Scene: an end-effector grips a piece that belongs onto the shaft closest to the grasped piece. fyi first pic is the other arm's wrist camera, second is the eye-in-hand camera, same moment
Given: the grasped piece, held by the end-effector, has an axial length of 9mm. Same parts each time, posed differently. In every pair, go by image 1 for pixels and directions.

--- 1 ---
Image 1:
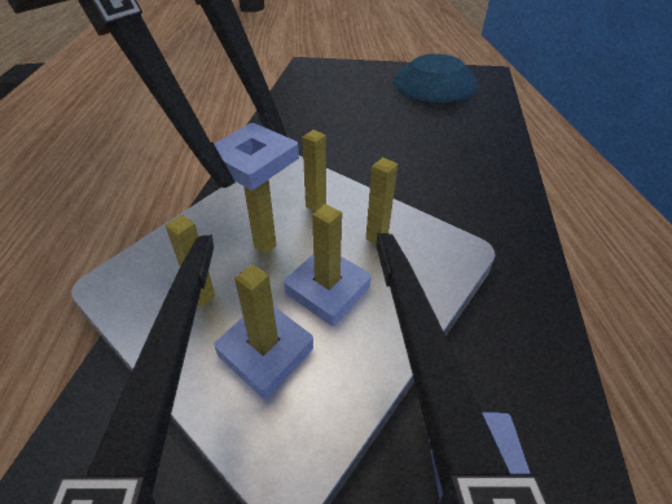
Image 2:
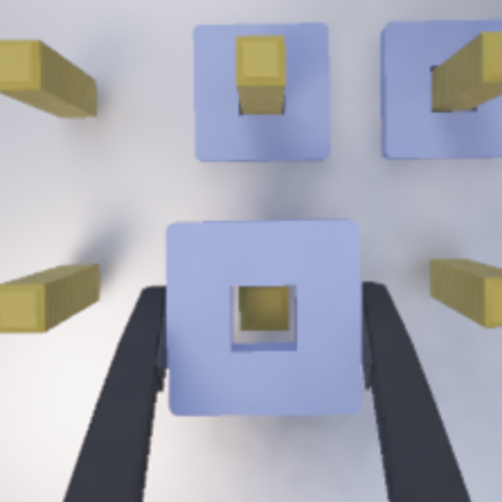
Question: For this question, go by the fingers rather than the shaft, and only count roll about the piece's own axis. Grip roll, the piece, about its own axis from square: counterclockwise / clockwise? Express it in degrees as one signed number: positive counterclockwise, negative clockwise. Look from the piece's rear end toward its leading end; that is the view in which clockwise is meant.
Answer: 0
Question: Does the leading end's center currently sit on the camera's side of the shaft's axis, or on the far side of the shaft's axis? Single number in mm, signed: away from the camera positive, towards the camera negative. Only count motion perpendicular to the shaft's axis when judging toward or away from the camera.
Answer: 0.0
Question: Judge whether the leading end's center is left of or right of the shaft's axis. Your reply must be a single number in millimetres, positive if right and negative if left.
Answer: 0.0

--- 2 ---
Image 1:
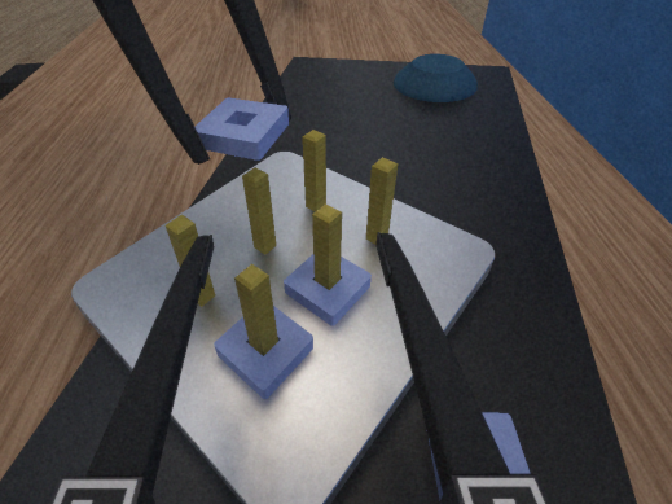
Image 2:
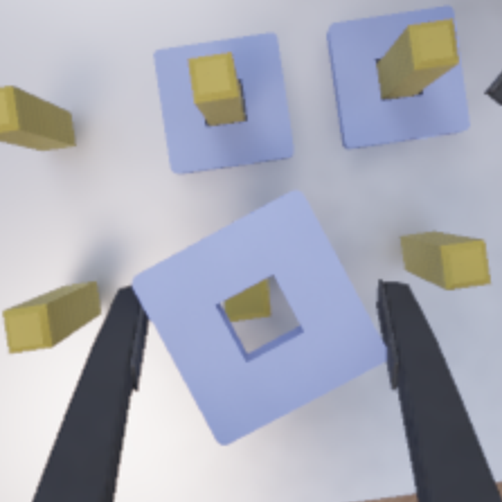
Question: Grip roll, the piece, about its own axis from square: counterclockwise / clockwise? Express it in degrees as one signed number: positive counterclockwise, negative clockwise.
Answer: 27
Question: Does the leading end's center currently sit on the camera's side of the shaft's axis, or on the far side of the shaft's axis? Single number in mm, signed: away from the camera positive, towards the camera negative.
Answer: -1.8
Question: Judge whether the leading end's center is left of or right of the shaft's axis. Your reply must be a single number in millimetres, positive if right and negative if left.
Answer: -2.7

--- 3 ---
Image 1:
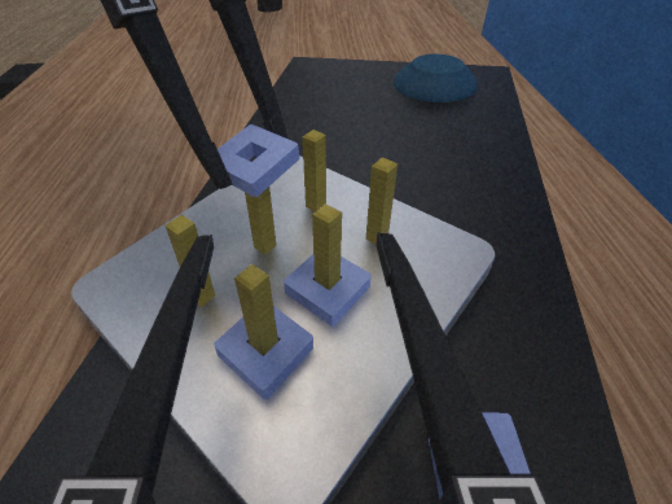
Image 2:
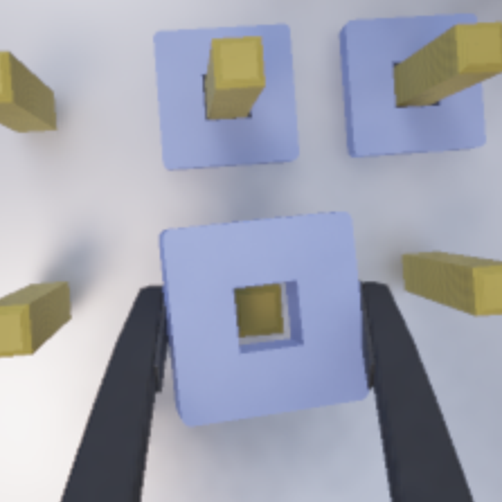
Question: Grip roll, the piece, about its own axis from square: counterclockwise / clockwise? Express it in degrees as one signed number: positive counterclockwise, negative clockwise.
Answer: 5
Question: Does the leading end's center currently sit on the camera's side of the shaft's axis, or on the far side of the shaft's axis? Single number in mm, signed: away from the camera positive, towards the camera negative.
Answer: -0.2
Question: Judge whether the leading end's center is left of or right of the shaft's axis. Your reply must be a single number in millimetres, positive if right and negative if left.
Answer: 0.7

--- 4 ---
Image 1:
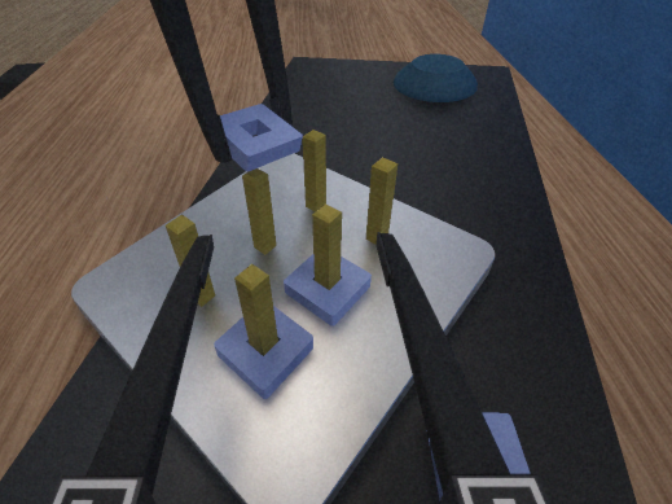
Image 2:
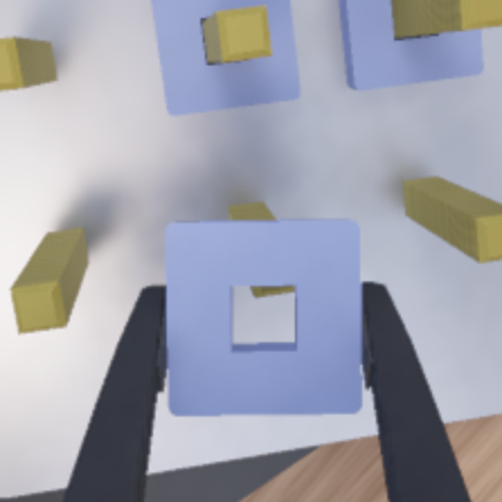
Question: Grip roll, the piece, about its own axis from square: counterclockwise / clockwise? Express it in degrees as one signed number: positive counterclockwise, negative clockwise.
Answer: 0
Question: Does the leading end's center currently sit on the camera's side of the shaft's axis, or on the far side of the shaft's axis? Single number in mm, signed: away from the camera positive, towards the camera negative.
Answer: 4.9
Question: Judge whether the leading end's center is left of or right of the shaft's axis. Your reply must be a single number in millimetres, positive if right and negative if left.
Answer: 1.7

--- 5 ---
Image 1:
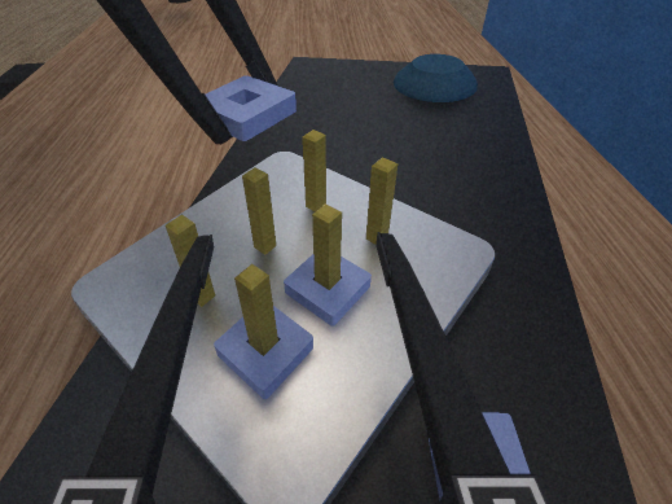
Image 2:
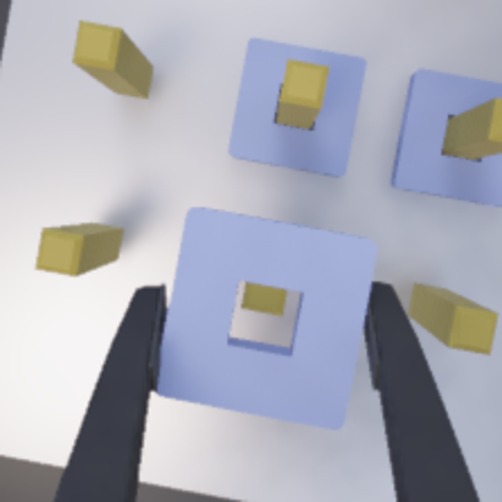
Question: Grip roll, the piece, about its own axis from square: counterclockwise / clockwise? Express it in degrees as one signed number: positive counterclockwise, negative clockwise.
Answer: -11
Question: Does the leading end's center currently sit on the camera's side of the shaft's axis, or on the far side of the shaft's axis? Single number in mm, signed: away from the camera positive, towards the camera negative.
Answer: 0.0
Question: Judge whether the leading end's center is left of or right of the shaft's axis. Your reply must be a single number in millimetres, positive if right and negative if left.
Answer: 0.0

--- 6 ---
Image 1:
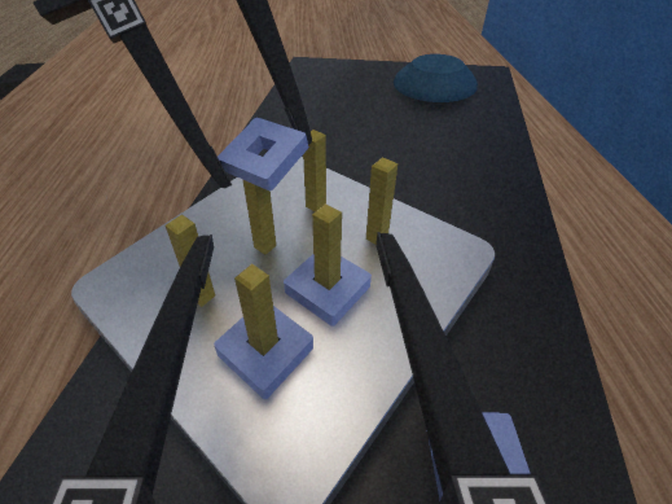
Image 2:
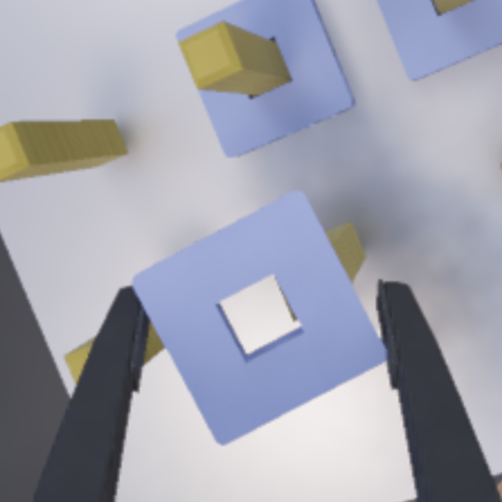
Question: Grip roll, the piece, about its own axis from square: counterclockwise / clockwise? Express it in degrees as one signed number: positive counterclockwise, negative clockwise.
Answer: 27
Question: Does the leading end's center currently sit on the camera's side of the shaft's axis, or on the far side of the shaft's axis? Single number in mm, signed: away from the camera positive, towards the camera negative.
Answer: 5.3
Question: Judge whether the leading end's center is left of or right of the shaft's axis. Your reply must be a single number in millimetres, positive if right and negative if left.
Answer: 6.4
